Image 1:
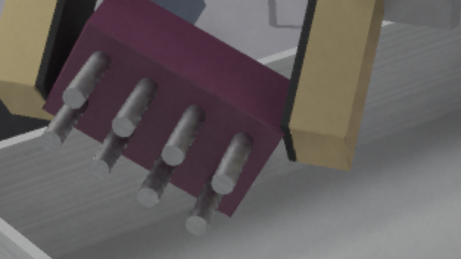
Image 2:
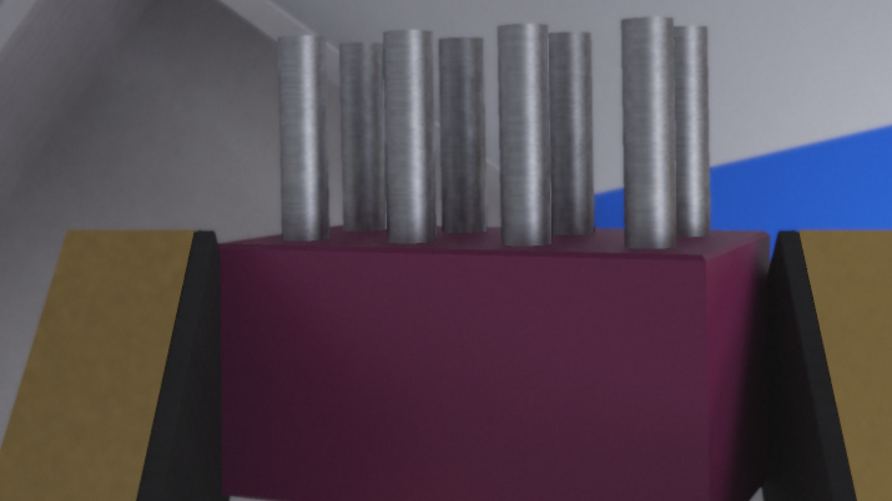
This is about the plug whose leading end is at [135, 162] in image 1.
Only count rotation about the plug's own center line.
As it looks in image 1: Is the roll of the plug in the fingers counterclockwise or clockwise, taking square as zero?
clockwise
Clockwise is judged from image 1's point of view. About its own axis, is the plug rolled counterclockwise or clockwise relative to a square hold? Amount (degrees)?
24° clockwise
